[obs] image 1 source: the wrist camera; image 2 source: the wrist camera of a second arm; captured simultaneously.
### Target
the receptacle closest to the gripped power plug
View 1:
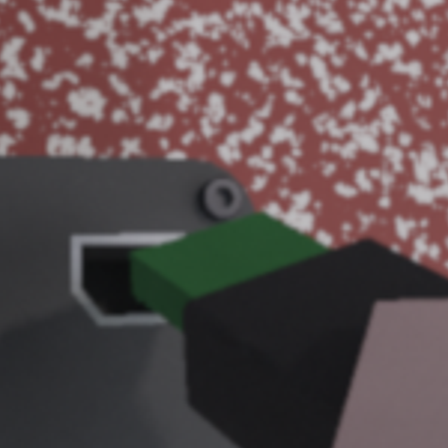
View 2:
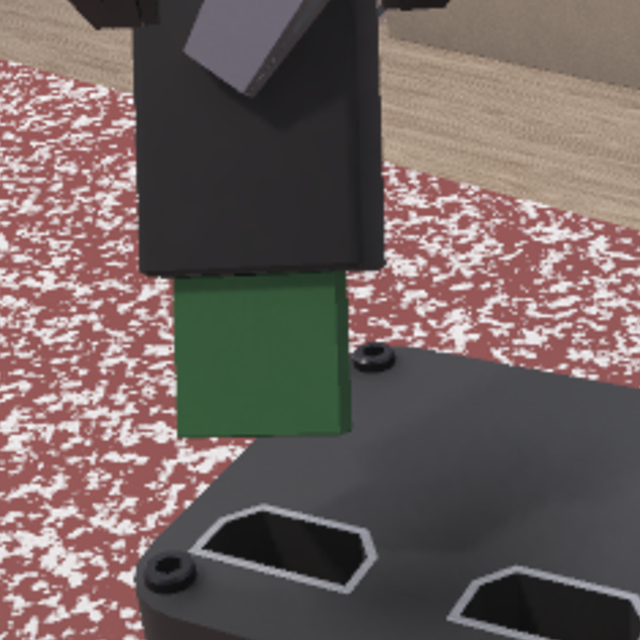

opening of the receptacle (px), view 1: [152, 278]
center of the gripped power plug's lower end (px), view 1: [200, 263]
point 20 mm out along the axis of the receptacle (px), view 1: [210, 256]
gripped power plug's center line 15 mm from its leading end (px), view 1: [271, 310]
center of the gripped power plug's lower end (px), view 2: [269, 434]
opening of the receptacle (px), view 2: [291, 544]
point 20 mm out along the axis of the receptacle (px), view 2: [271, 390]
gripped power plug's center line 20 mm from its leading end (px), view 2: [263, 247]
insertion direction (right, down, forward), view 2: [0.06, 0.88, 0.47]
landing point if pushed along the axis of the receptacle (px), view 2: [284, 542]
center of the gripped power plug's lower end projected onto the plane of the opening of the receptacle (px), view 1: [158, 278]
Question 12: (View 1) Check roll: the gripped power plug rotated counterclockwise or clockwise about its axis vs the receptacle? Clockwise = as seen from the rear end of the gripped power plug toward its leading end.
counterclockwise
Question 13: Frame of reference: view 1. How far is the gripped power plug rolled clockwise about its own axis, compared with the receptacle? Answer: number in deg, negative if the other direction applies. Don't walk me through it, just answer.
-14.9
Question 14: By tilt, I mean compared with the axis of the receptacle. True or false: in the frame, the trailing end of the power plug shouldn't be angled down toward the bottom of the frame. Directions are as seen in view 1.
True
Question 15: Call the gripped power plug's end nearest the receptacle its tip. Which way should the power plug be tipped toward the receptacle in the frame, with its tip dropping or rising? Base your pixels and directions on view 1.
dropping
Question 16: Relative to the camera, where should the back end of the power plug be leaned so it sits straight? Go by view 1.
Toward the camera
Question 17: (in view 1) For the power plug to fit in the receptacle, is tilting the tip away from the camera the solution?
Yes
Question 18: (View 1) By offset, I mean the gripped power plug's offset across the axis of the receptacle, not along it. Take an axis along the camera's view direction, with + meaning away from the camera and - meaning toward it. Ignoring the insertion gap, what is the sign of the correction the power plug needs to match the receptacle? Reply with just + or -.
-
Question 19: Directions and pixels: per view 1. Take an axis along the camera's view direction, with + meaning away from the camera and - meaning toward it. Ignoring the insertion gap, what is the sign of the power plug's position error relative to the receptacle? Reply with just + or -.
+
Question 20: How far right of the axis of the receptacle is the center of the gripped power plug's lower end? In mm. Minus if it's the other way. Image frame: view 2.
-1
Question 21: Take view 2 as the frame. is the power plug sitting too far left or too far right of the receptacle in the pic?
too far left
